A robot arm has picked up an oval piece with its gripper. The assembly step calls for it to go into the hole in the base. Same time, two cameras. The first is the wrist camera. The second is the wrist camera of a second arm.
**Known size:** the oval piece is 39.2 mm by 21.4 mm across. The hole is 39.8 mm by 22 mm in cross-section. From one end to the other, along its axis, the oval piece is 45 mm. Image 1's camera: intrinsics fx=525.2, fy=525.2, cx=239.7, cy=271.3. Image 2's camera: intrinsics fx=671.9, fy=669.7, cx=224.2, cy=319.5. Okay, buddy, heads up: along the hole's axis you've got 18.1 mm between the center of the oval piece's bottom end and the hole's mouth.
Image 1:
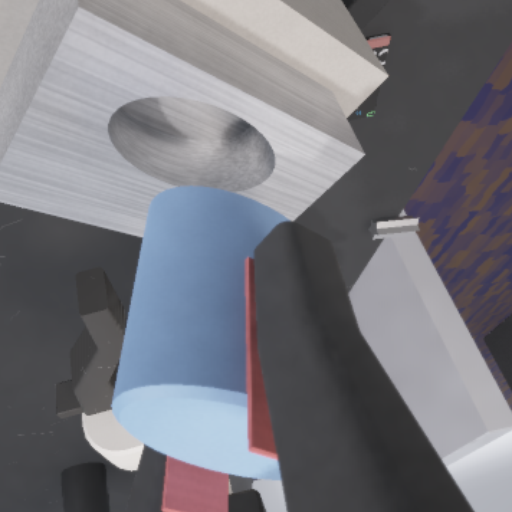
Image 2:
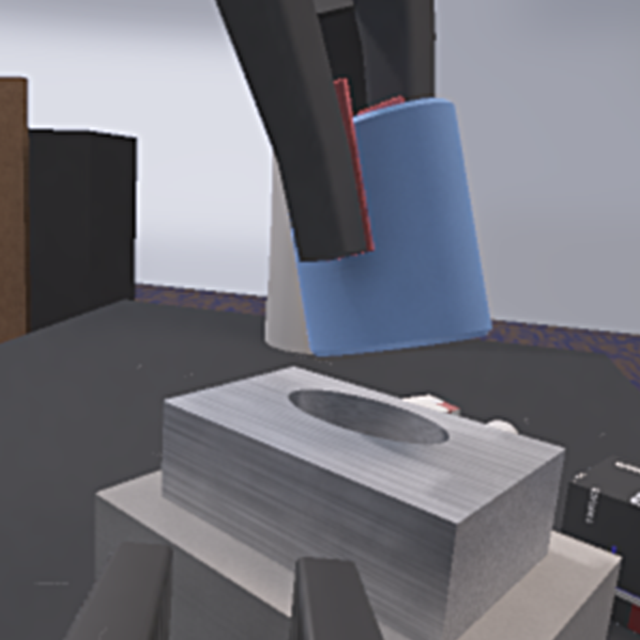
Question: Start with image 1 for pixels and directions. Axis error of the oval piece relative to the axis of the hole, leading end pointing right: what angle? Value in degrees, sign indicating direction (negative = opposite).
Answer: 11
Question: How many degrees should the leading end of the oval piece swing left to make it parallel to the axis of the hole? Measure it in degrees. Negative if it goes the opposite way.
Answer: 11
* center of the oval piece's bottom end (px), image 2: (395, 345)
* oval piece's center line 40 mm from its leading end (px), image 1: (239, 414)
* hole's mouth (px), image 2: (363, 413)
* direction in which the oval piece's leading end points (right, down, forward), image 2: [0.16, 0.99, -0.02]
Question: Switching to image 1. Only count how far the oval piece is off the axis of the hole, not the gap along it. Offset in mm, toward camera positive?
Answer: -8.8 mm
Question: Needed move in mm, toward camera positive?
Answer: 8.8 mm
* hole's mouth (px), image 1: (198, 150)
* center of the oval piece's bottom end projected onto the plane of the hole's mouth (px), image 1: (219, 174)
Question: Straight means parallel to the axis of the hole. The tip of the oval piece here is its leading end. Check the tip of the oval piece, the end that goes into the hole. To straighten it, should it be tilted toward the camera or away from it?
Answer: Toward the camera
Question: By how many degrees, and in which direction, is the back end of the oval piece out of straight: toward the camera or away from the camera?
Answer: 14°, toward the camera
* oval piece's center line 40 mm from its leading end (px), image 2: (363, 153)
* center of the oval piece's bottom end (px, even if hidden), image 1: (238, 238)
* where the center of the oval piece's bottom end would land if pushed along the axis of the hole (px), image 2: (386, 429)
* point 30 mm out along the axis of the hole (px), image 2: (376, 280)
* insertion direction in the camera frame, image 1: [-0.24, -0.82, 0.53]
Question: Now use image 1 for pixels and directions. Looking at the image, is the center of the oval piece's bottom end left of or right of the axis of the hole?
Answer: right
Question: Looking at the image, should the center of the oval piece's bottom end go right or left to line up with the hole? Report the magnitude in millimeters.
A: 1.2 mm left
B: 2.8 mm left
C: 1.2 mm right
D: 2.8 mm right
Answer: B
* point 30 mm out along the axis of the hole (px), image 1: (231, 266)
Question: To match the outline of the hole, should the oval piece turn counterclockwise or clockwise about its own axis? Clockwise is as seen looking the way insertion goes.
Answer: clockwise
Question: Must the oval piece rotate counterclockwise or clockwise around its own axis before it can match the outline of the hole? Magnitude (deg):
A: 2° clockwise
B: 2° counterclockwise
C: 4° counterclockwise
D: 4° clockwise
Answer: D
